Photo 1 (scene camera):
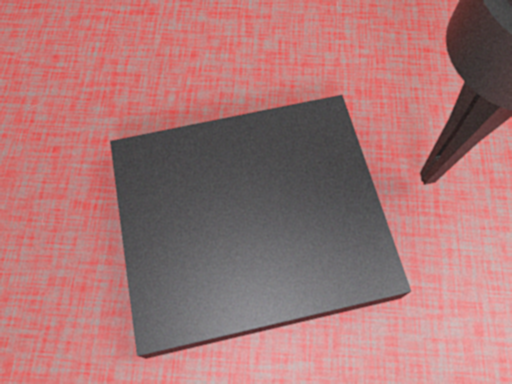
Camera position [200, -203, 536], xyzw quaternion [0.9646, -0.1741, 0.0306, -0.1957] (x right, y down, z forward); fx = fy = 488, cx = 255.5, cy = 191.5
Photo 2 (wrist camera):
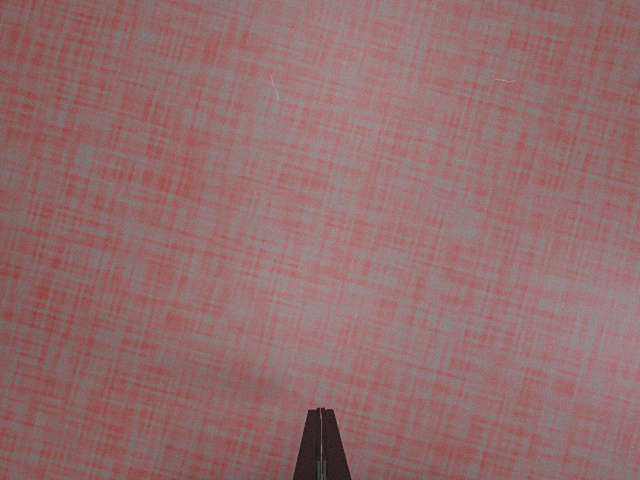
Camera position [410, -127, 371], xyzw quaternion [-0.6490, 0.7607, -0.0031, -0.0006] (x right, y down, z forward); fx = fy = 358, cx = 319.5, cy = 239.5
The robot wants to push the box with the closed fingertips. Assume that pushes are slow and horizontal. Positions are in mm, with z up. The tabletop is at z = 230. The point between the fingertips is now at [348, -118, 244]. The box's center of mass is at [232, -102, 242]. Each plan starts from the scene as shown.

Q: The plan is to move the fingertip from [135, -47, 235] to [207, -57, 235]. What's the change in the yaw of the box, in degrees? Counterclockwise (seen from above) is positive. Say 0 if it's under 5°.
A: -14

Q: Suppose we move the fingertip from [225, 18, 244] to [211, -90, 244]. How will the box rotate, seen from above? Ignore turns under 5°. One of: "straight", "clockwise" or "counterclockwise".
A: counterclockwise

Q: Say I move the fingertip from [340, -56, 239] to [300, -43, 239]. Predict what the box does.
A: It slides, and turns counterclockwise by about 10° (seen from above).

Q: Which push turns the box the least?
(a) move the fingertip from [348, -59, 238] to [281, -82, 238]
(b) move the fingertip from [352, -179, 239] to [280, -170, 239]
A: (a)

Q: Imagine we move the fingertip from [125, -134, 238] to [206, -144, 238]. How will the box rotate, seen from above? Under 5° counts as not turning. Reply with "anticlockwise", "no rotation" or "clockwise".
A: anticlockwise

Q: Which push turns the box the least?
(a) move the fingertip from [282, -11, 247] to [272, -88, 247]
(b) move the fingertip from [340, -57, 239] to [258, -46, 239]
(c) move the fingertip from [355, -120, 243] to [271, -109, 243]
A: (c)

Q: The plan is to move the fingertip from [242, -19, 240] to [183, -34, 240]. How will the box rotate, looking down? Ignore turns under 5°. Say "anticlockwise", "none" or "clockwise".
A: anticlockwise

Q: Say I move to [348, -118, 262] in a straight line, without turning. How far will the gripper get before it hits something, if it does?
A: All the way

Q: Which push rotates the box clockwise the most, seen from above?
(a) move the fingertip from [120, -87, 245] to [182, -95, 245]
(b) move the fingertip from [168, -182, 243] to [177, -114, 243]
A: (b)

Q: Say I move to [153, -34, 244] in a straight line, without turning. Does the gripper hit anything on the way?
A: Yes.
